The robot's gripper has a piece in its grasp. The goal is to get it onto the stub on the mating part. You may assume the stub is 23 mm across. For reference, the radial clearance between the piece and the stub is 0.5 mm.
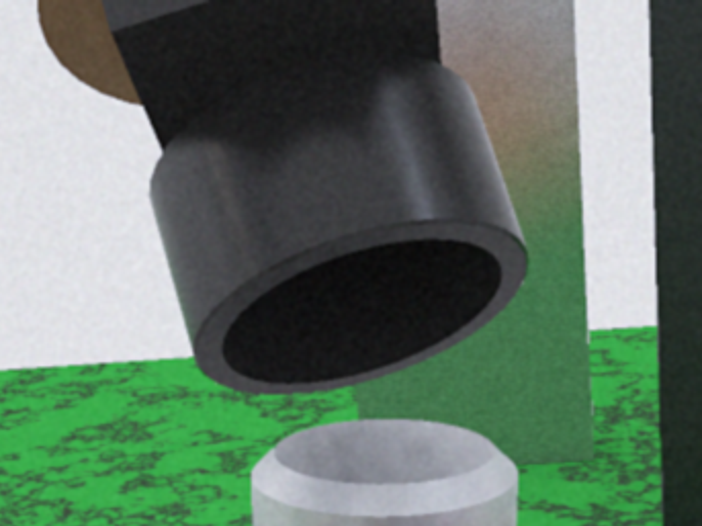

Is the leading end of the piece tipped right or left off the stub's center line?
Right
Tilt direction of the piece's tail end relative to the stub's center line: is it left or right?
Left
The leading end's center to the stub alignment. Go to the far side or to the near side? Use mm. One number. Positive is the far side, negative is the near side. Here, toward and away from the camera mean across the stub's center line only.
1.1
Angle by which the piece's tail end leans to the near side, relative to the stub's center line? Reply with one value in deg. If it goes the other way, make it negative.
-37
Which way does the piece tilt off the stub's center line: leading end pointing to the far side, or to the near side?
Near side
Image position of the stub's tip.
(384, 449)
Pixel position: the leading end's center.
(362, 316)
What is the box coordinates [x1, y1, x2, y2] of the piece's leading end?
[194, 222, 528, 396]
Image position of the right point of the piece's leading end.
(529, 271)
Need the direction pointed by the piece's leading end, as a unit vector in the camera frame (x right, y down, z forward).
[0.27, 0.93, -0.24]
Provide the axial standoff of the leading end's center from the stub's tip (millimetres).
11.8
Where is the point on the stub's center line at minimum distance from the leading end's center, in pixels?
(383, 313)
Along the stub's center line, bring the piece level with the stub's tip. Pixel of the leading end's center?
(364, 453)
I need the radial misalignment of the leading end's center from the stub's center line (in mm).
2.0
